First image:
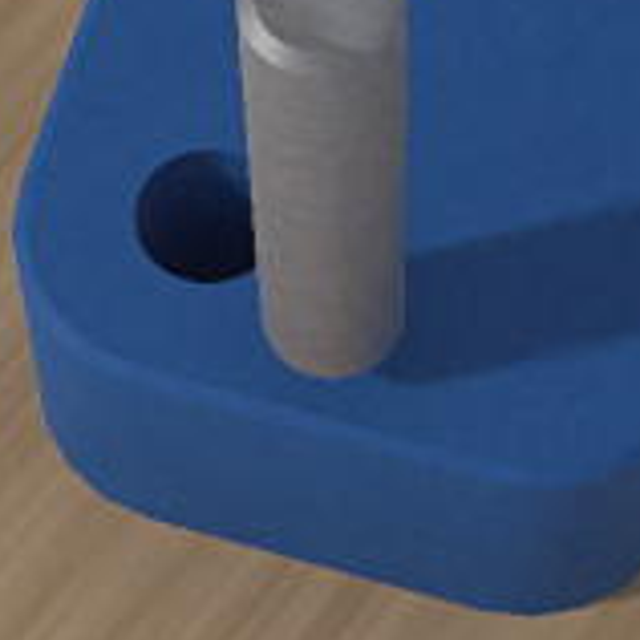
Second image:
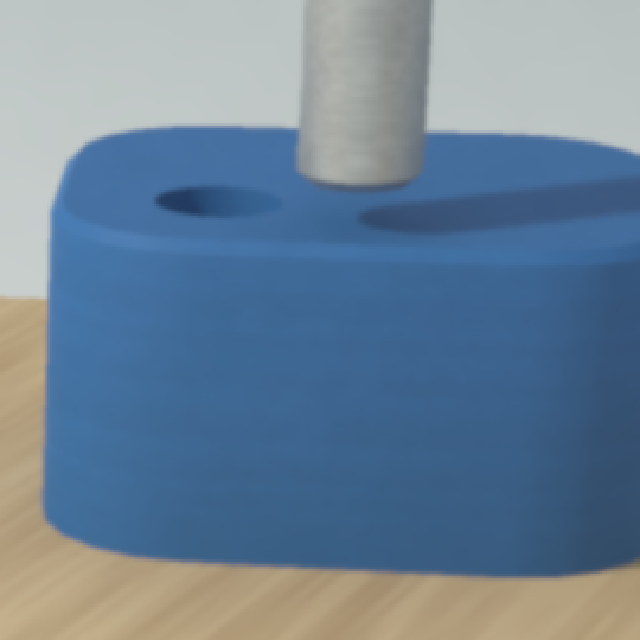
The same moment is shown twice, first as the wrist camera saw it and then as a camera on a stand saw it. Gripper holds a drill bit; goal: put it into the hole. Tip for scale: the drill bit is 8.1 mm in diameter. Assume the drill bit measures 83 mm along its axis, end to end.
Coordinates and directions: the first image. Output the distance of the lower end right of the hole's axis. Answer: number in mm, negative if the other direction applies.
6.9
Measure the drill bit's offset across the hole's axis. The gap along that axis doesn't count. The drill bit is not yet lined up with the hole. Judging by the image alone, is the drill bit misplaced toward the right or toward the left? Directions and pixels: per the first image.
Toward the right
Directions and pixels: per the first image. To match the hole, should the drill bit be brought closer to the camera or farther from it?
Farther
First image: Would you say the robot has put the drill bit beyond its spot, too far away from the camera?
No
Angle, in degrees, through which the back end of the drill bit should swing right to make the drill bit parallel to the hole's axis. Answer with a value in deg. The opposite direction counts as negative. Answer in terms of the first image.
0.9
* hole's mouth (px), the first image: [208, 216]
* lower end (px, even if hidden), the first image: [333, 318]
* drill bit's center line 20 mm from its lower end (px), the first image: [327, 158]
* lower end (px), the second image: [359, 180]
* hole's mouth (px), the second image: [218, 201]
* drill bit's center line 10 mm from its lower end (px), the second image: [367, 27]
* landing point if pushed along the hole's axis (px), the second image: [356, 226]
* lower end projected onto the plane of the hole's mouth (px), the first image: [333, 340]
